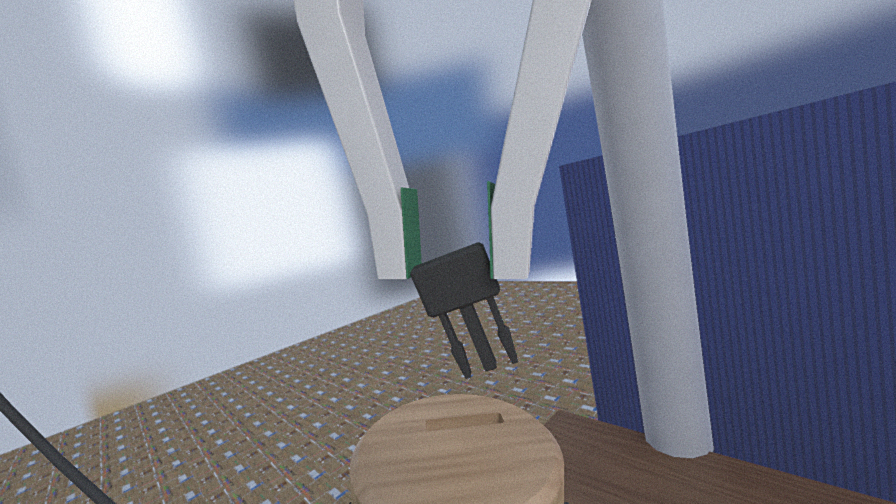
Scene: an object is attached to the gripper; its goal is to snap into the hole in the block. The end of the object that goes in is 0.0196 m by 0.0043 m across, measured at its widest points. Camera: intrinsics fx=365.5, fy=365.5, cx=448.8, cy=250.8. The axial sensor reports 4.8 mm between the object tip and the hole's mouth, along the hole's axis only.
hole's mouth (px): (464, 421)
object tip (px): (491, 367)
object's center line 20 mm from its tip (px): (468, 311)
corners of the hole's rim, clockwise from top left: (425, 420), (499, 412), (505, 422), (426, 431)
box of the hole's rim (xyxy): [425, 412, 505, 431]
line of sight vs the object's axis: 62°
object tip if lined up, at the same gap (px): (464, 404)
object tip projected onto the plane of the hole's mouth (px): (491, 381)

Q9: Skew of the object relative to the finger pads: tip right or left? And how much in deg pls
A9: 18° right

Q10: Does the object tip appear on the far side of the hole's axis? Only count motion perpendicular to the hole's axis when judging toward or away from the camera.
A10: yes

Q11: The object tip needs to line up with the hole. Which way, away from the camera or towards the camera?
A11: towards

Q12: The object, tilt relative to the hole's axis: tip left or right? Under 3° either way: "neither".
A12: right

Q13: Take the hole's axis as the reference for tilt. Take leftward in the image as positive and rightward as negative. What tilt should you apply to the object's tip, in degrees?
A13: 20°

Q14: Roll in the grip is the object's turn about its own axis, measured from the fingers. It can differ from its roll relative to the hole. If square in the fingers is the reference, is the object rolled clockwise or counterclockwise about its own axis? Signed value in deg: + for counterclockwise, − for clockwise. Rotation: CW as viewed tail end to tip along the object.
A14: +10

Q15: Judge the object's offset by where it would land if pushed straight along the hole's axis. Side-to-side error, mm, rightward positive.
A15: 8.0 mm

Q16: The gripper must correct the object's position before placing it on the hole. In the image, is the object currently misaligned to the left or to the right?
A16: To the right

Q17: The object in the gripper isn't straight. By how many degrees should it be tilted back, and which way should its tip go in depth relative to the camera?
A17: 5°, tip toward the camera

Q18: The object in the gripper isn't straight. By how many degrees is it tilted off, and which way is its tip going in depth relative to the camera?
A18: 5°, tip away from the camera

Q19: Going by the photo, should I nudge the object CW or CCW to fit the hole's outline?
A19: Nudge it 14° CCW.

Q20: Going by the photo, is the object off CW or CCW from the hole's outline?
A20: It's off 14° CW.
